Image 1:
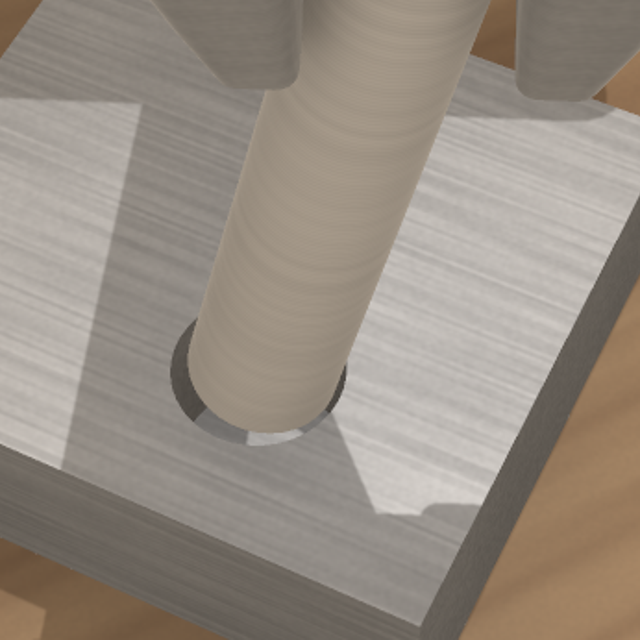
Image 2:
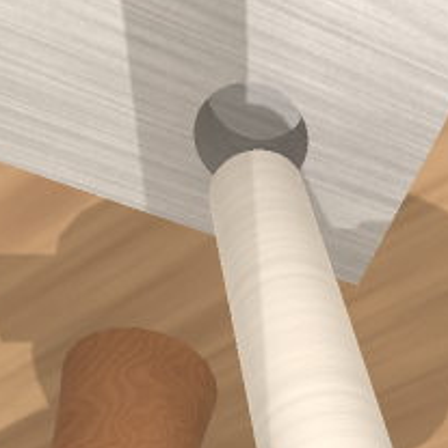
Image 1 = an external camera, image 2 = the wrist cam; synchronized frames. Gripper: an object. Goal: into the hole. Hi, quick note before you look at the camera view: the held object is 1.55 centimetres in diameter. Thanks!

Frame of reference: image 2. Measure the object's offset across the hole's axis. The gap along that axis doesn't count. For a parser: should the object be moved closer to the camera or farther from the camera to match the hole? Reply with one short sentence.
It should be moved closer to the camera.
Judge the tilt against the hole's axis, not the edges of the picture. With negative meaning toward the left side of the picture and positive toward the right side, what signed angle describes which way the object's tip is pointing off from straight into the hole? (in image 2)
-12°
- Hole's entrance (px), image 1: [258, 368]
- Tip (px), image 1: [263, 365]
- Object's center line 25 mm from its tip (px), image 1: [308, 234]
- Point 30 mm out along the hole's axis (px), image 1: [248, 201]
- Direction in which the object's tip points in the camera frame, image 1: [-0.19, 0.58, 0.79]
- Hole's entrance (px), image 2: [251, 140]
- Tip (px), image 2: [256, 195]
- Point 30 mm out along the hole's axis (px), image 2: [236, 245]
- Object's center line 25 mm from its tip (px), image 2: [282, 292]
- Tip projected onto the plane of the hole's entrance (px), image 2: [260, 168]
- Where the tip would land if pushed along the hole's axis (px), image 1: [265, 409]
